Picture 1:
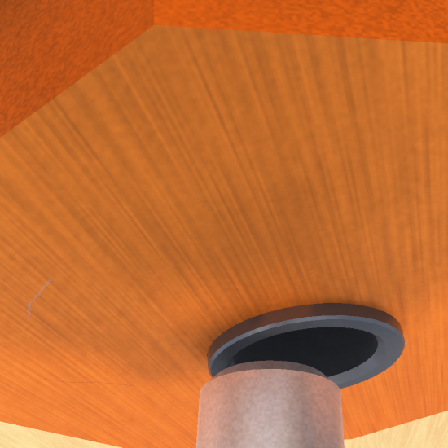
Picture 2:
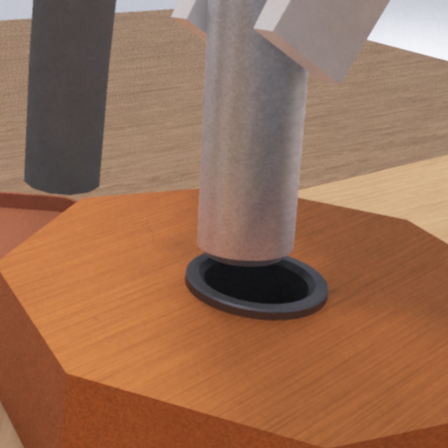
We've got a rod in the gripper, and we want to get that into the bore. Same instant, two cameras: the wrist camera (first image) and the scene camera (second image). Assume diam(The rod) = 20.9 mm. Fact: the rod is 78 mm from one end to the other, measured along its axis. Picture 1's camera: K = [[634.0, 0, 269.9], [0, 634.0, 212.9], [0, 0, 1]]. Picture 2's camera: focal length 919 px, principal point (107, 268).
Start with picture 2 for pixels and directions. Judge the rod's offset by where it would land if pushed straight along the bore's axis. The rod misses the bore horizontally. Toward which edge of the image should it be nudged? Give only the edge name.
right

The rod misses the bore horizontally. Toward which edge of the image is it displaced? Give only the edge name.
left

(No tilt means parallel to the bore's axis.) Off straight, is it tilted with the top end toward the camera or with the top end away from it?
Top away

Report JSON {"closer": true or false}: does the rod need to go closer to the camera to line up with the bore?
{"closer": true}

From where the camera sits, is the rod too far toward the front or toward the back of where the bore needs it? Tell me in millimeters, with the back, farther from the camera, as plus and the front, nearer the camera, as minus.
+5 mm

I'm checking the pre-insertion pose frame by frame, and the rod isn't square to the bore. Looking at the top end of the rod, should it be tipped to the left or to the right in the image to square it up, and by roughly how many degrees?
To the right, about 4°

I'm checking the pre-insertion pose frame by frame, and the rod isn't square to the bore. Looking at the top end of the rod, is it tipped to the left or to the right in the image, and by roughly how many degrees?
To the left, about 4°

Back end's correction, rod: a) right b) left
a
